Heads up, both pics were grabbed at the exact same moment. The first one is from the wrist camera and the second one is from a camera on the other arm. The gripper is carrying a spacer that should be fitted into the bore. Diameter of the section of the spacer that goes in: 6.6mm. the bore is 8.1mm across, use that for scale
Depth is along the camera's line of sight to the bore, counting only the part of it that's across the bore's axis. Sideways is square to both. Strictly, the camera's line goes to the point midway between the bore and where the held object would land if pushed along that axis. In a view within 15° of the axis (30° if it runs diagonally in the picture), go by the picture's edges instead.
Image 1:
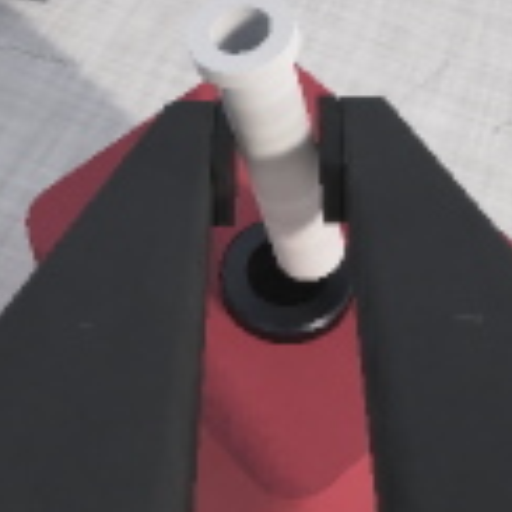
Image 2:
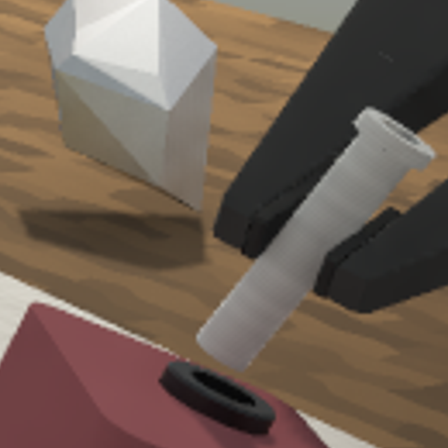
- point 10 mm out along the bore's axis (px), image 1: (286, 211)
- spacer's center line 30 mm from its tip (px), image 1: (245, 45)
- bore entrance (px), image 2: (223, 387)
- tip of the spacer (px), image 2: (220, 352)
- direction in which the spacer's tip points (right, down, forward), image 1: [0.20, 0.69, 0.70]
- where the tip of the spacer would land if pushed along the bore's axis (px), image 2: (206, 378)
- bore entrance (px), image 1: (287, 270)
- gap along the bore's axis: 3.4 mm
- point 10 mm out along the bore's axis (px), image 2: (265, 312)
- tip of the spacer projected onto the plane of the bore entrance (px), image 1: (310, 269)

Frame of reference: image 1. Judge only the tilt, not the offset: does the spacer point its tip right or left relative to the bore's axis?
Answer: right

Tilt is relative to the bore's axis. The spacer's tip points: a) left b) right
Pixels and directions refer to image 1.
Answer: b

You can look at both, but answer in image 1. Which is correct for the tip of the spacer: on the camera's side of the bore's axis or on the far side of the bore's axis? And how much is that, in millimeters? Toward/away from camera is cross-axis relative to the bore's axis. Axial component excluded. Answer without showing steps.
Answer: far side, 0.1 mm
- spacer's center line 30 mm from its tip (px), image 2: (388, 145)
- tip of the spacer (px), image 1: (310, 250)

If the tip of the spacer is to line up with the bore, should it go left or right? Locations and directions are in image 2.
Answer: right

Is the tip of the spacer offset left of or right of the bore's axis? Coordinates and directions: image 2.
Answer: left
